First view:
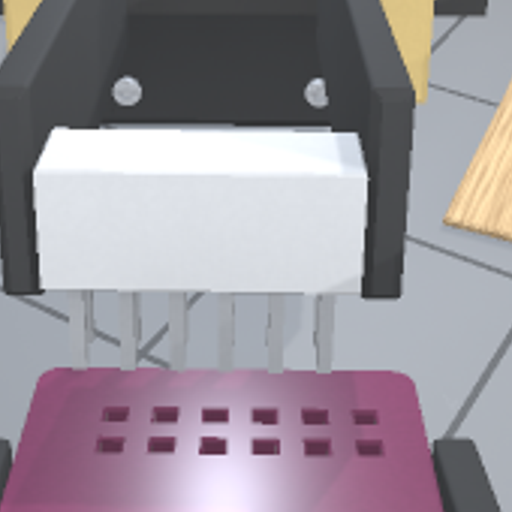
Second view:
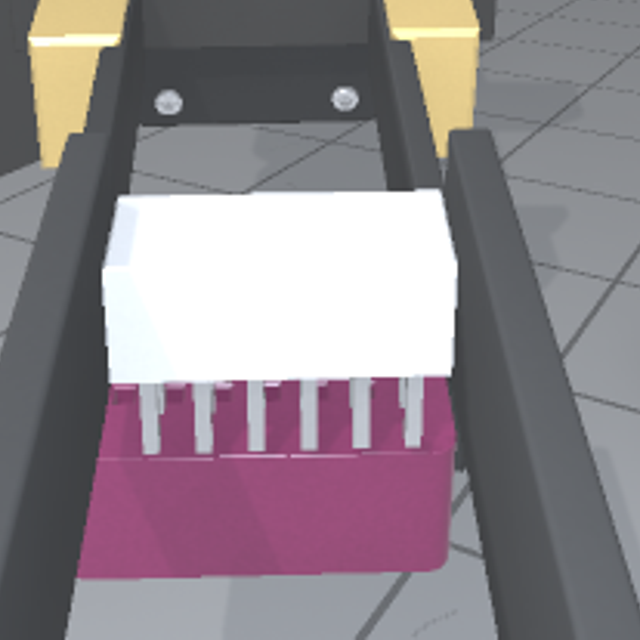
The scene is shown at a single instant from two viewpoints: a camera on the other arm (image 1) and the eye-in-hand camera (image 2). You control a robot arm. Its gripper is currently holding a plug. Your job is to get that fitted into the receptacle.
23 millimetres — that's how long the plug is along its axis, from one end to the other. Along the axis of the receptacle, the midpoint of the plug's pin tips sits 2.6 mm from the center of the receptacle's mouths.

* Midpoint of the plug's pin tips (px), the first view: (202, 354)
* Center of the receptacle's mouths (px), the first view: (239, 430)
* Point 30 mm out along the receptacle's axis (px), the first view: (241, 152)
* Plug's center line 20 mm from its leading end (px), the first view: (202, 182)
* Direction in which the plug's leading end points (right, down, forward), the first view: [0.00, 0.91, 0.42]
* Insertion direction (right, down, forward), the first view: [0.00, 0.91, 0.42]
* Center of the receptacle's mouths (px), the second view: (245, 374)
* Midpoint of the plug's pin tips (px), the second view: (282, 424)
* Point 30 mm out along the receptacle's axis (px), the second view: (241, 133)
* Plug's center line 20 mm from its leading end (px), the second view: (280, 258)
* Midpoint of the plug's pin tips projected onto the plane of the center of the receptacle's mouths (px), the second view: (282, 444)
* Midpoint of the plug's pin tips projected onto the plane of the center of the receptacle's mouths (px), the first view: (203, 375)

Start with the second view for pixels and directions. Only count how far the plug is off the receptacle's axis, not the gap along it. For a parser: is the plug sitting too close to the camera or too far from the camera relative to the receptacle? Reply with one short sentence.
It is too close to the camera.

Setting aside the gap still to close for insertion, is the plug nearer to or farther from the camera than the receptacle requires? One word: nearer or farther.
nearer

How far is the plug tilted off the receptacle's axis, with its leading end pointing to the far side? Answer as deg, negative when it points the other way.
0.3

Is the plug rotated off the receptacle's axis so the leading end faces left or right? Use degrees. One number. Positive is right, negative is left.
0.4

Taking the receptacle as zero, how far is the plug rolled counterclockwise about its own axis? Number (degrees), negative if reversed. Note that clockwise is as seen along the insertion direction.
0.0
